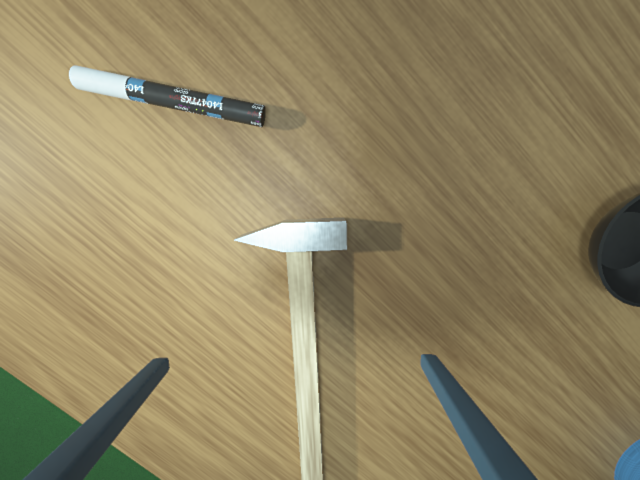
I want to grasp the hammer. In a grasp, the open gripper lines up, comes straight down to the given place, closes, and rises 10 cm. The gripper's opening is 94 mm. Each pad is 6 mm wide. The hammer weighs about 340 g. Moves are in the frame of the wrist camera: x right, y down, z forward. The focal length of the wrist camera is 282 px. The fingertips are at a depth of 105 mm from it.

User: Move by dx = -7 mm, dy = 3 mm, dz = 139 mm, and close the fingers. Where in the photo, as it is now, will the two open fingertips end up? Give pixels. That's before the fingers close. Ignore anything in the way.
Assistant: (246, 297) and (354, 295)

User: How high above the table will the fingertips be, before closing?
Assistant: 11 mm

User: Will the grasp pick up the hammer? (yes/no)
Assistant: yes

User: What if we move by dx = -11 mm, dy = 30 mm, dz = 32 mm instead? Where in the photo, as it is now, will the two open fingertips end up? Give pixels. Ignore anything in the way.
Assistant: (183, 395) and (375, 392)
